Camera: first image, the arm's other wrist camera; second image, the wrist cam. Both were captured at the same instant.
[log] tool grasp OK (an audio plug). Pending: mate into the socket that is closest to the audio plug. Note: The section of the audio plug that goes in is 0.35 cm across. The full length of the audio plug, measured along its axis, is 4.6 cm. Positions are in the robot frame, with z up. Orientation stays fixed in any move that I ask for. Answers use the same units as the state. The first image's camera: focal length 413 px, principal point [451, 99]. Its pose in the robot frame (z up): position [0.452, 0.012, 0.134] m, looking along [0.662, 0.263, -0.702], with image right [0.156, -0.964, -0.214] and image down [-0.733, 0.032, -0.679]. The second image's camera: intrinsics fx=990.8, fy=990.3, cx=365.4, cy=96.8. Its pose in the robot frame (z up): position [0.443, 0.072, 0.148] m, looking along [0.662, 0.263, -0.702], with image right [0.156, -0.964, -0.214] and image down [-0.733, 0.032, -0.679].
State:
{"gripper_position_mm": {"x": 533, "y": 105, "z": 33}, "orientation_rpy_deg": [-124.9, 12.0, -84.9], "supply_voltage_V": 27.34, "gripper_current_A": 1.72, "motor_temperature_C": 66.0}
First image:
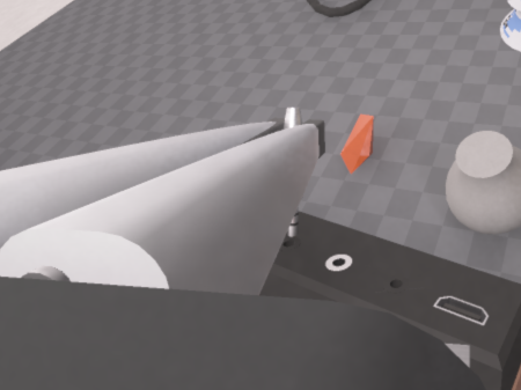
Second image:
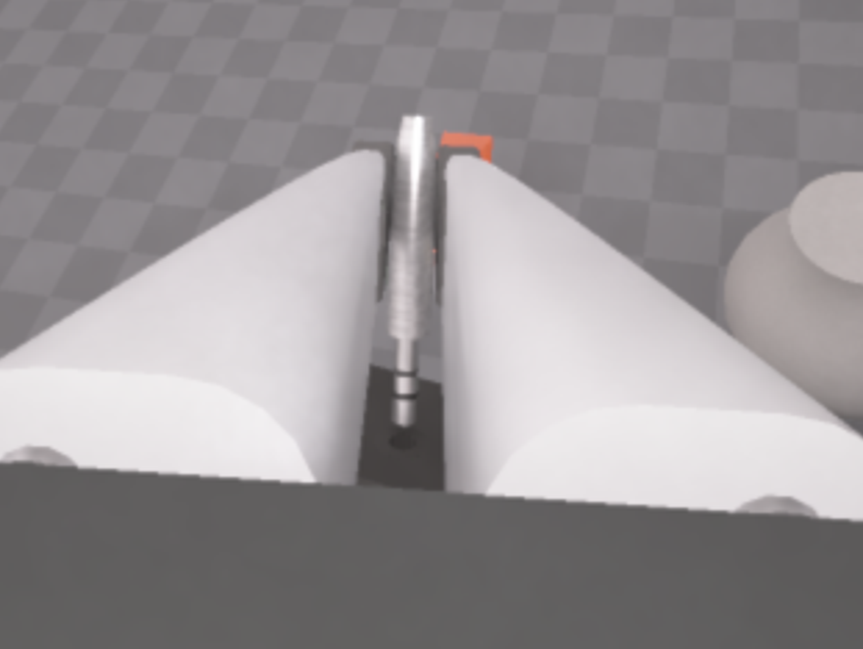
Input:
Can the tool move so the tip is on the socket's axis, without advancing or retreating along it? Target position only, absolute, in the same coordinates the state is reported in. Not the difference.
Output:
{"x": 531, "y": 105, "z": 35}
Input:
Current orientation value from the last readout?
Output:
[-124.9, 12.0, -84.9]
